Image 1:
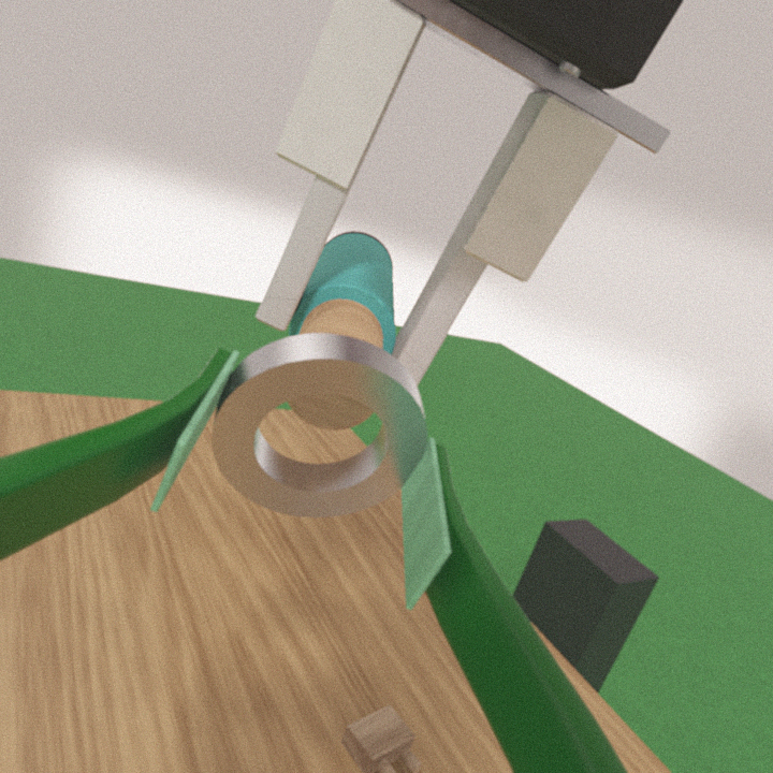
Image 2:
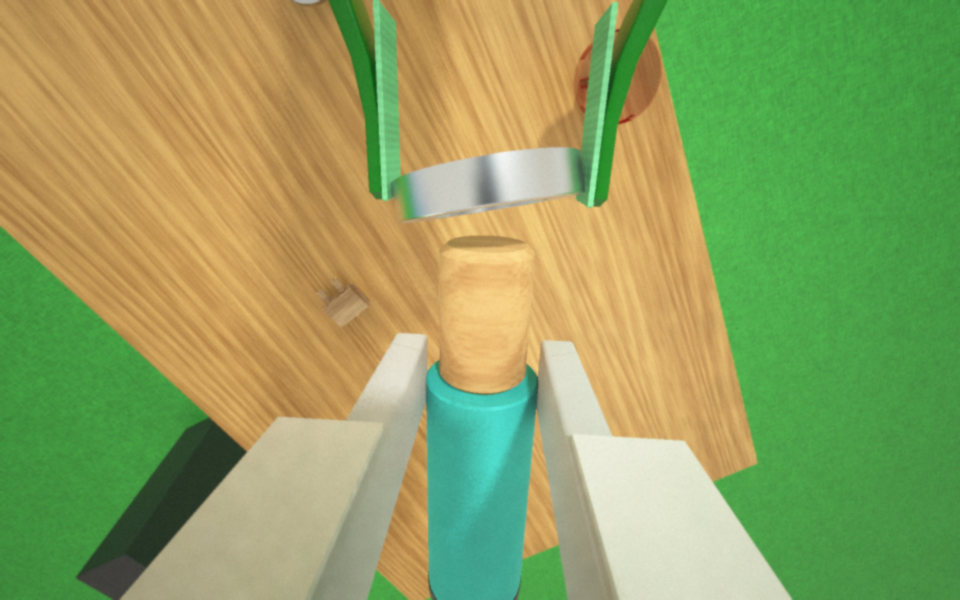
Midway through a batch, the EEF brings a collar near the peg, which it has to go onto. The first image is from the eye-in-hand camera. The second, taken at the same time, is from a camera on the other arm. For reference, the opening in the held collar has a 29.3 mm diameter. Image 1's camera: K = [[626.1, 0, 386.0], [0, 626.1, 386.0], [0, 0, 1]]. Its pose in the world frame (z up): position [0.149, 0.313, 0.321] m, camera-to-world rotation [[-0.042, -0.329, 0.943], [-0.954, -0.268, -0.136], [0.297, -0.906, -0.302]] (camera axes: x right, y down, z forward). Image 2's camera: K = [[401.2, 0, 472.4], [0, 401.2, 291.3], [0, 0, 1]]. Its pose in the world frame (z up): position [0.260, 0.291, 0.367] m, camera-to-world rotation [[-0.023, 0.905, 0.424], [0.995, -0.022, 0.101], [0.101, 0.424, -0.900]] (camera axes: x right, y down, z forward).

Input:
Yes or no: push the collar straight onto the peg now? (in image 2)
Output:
No. Swing the collar's rear end 11 degrees right and 9 degrees toward the camera, pivoting on its leading end. Move the collar 4.1 mm toward the camera. Then push it straight on.
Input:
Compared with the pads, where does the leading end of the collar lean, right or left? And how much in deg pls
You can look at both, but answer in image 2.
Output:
11 degrees right
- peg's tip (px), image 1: [332, 390]
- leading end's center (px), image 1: [320, 418]
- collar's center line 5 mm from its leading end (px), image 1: [321, 432]
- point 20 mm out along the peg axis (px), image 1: [324, 429]
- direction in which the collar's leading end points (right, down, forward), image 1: [-0.10, -0.61, 0.79]
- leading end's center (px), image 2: [490, 208]
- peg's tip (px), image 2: [487, 243]
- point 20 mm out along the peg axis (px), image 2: [490, 160]
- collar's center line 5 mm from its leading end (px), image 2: [487, 188]
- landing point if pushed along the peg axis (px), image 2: [488, 240]
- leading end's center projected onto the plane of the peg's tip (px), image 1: [324, 403]
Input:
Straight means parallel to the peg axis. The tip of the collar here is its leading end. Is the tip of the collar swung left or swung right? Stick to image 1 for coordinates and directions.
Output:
It's swung left.
